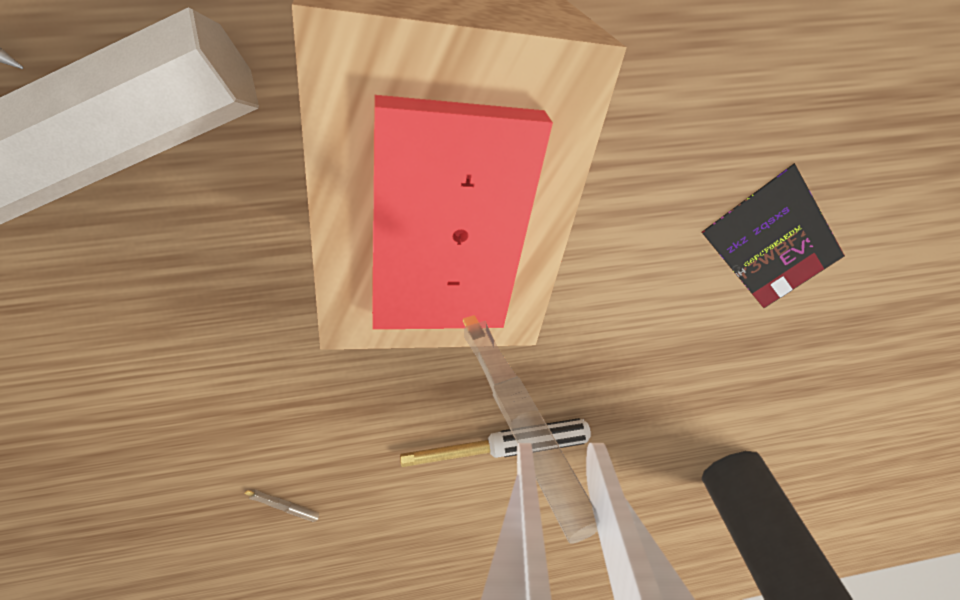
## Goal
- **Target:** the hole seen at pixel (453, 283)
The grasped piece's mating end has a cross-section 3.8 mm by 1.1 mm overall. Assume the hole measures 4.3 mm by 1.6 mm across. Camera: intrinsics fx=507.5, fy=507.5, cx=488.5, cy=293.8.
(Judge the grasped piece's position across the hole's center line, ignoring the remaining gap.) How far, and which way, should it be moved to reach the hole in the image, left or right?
2.4 mm left

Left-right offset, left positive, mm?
-2.4 mm

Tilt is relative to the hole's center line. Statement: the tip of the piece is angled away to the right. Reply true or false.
false

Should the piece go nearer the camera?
No

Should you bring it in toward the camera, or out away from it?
Out away from it

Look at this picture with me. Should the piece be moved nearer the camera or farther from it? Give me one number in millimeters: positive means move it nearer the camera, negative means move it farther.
-7.0 mm

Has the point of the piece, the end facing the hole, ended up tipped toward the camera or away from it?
Toward the camera

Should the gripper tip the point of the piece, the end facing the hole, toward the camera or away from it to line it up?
Away from it

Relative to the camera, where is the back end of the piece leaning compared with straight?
Away from the camera
